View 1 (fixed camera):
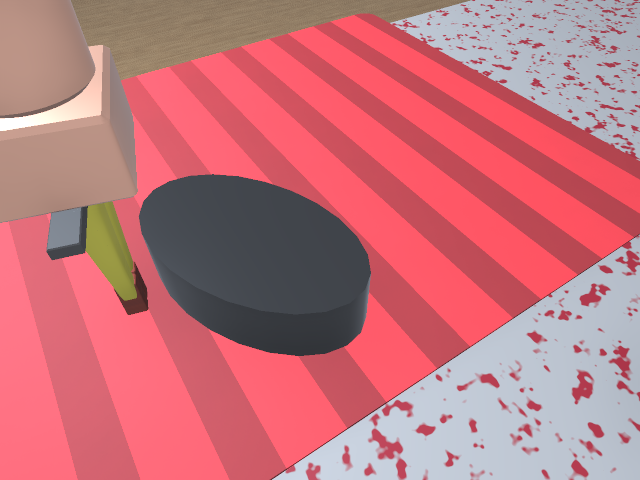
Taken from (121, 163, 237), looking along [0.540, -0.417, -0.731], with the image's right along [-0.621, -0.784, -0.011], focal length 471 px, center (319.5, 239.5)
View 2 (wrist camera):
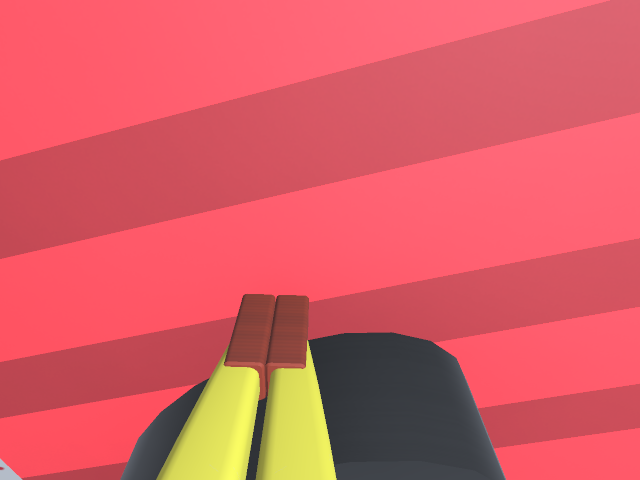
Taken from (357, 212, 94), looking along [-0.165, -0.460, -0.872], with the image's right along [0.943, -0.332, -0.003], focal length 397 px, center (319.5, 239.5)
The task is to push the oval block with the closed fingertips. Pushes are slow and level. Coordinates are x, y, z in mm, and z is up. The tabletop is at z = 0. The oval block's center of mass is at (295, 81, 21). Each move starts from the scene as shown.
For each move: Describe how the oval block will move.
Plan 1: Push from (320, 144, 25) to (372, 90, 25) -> It slides, and turns clockwise by about 20° (seen from above).
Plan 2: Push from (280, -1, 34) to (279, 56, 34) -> It slides, and turns clockwise by about 15° (seen from above).
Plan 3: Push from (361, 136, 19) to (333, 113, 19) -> It slides along with almost no turn.
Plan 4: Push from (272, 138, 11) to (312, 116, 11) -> It slides, and turns clockwise by about 20° (seen from above).
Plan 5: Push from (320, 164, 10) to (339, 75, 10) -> It slides, and turns clockwise by about 35° (seen from above).
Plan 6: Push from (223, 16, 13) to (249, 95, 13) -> It slides, and turns clockwise by about 30° (seen from above).
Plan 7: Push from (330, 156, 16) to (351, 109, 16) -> It slides, and turns clockwise by about 15° (seen from above).
